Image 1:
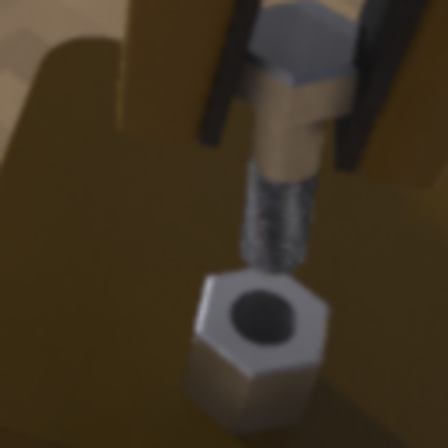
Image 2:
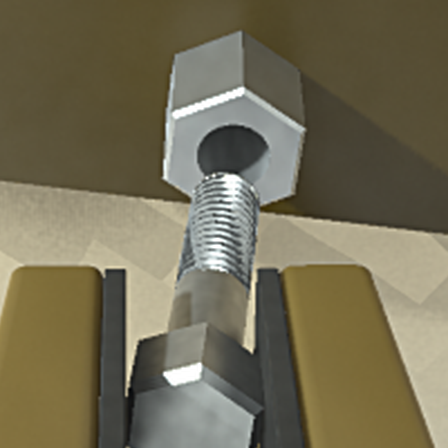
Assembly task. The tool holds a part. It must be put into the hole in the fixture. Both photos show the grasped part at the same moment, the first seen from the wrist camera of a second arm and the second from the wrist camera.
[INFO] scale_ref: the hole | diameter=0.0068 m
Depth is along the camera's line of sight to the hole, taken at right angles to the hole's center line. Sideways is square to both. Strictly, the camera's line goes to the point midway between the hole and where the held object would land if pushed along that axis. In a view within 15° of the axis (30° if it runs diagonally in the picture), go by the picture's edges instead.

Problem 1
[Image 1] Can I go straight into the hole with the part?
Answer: Not yet. Swing the part's tail end 5.3 degrees right, pivoting on its tip. Move the part 0.9 mm right and 1.1 mm towards the camera. Then guide it straight in.
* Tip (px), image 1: (272, 252)
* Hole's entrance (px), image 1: (263, 317)
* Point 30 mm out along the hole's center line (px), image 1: (327, 109)
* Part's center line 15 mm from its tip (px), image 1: (287, 145)
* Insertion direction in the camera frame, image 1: [-0.02, 0.67, 0.74]
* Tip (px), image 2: (226, 200)
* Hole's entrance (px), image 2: (233, 156)
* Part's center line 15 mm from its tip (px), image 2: (209, 312)
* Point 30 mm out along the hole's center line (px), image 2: (237, 383)
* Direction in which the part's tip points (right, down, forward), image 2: [0.14, -0.36, 0.92]
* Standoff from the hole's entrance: 8.8 mm
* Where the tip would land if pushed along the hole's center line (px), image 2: (225, 144)
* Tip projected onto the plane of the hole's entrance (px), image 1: (257, 306)
